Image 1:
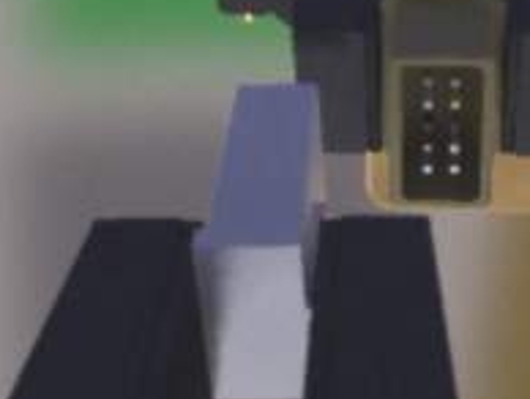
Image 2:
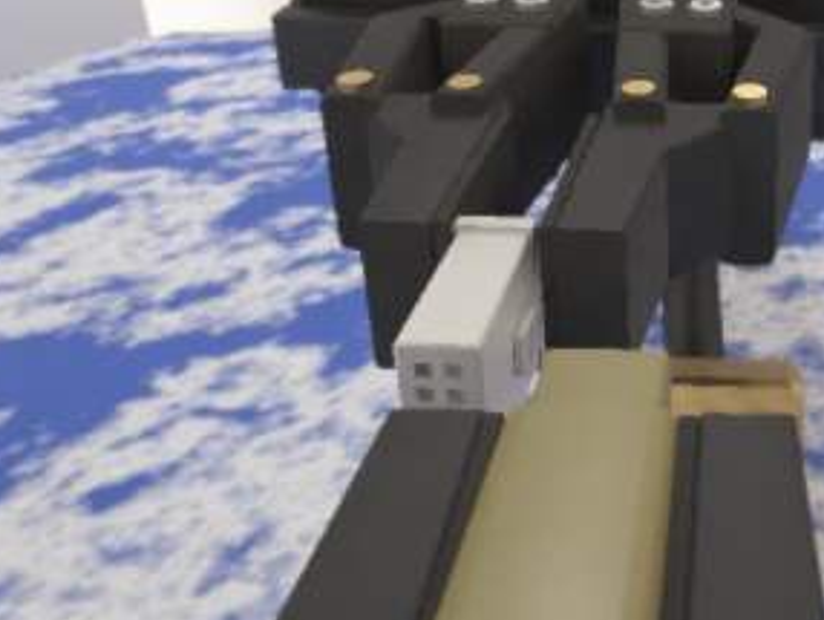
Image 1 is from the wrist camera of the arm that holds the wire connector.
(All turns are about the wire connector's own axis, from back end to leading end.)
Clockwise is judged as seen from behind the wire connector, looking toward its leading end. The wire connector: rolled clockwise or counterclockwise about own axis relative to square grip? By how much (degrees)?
0°
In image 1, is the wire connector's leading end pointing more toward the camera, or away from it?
Away
